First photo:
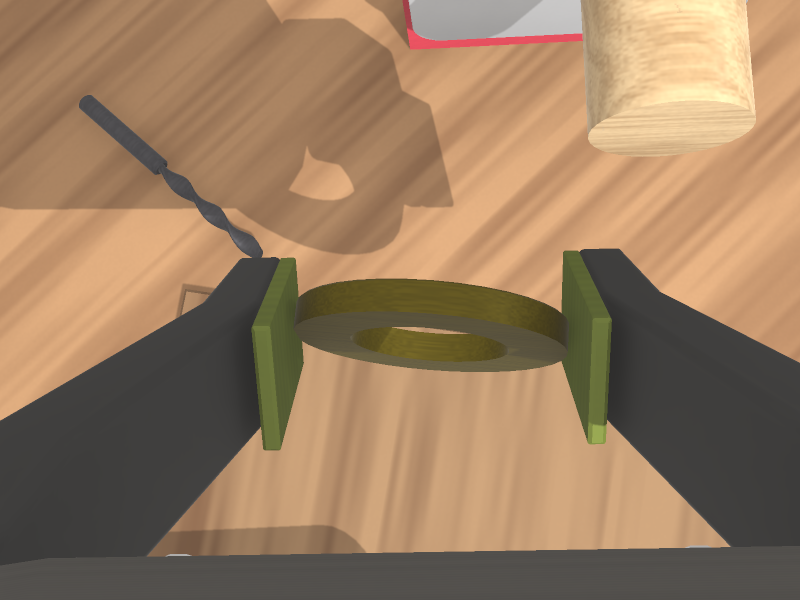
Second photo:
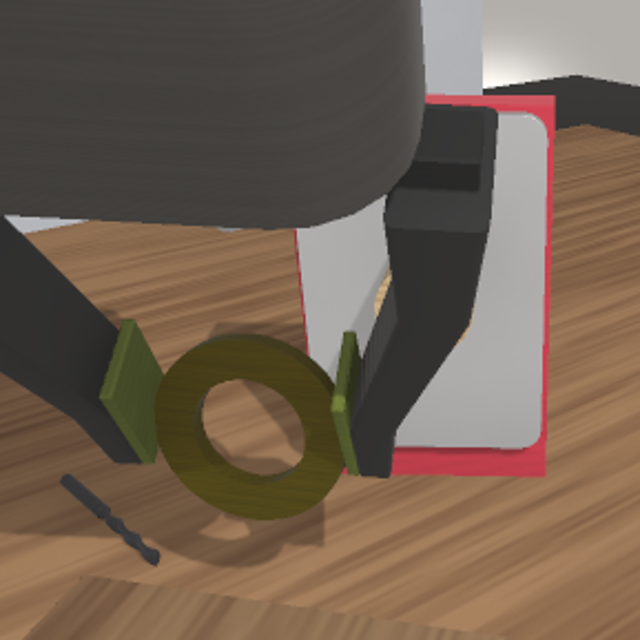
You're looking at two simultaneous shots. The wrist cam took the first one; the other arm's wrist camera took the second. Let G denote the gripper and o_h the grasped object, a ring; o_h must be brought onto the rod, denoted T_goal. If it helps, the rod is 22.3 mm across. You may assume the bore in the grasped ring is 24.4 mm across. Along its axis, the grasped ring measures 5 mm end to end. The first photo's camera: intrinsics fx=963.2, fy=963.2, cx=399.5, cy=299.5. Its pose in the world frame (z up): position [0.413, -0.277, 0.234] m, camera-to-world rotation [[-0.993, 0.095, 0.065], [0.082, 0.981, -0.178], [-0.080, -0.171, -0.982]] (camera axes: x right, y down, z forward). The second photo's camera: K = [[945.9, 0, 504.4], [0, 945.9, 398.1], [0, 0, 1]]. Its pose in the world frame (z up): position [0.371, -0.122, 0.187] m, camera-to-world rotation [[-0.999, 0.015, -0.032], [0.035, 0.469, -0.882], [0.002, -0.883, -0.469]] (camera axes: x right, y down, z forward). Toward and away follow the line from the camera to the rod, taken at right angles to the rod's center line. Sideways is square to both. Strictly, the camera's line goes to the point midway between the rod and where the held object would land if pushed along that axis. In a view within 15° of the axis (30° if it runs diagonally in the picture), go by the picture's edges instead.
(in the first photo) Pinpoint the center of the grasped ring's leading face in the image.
(431, 316)

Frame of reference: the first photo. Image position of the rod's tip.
(670, 130)

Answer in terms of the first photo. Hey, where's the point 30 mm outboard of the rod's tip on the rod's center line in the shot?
(685, 346)

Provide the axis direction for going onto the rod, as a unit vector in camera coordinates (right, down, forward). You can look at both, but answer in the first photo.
[-0.02, -0.98, 0.17]

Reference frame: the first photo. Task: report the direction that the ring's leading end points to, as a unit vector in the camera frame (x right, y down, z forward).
[0.09, -0.97, 0.25]

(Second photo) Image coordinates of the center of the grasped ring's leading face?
(256, 424)

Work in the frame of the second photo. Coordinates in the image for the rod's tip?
(423, 311)

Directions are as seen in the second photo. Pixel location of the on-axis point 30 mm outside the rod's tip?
(407, 369)

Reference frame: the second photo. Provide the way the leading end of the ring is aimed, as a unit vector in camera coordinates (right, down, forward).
[0.13, -0.39, 0.91]

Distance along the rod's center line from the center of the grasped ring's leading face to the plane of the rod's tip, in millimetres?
22.1 mm

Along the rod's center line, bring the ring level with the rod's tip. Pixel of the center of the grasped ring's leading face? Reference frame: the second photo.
(281, 378)

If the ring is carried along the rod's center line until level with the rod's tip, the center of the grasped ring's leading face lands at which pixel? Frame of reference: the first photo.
(428, 178)

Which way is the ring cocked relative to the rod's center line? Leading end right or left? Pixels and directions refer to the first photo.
Right

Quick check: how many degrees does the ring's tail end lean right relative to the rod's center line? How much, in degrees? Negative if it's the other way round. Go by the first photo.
-5

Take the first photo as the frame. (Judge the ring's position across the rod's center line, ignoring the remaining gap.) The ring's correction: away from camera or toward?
Toward the camera.

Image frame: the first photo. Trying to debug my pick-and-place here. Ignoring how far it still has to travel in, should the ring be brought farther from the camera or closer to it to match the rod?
Closer

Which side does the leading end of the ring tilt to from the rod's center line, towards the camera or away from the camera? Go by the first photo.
Away

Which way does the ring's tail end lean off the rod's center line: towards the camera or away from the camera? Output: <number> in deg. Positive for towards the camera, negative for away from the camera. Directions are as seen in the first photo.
5

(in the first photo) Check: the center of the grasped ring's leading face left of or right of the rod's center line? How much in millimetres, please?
35.5 mm left
